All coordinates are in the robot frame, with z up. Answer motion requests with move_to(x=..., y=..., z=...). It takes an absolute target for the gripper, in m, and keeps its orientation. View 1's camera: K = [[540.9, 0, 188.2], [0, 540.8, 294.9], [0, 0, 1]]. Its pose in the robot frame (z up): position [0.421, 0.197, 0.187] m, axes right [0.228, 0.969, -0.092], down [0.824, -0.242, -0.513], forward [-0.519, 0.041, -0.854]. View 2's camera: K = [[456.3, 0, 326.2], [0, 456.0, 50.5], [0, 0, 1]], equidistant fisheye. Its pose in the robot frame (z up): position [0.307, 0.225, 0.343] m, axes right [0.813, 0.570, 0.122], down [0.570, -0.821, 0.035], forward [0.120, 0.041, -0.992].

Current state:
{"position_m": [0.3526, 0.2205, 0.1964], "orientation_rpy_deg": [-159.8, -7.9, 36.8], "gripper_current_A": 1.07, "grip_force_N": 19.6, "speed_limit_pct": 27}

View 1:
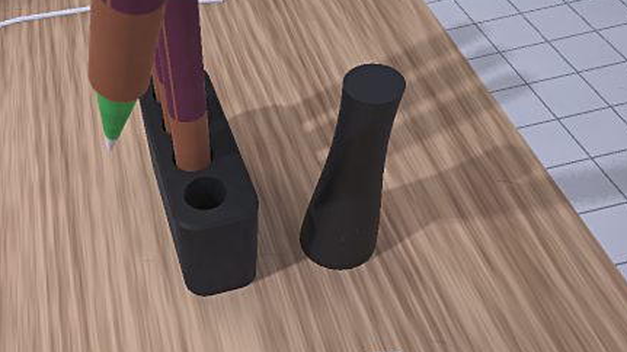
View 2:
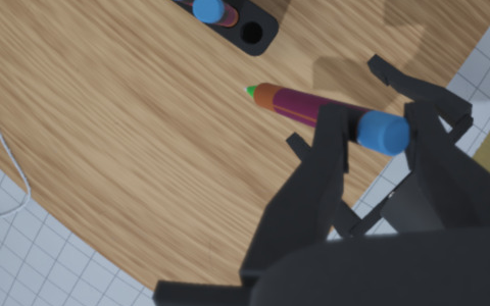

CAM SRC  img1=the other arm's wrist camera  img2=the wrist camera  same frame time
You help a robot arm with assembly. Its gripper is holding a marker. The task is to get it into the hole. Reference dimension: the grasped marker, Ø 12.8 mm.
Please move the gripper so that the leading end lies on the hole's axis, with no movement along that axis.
move_to(x=0.3363, y=0.2471, z=0.1964)
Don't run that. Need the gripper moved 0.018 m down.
move_to(x=0.3526, y=0.2205, z=0.1784)
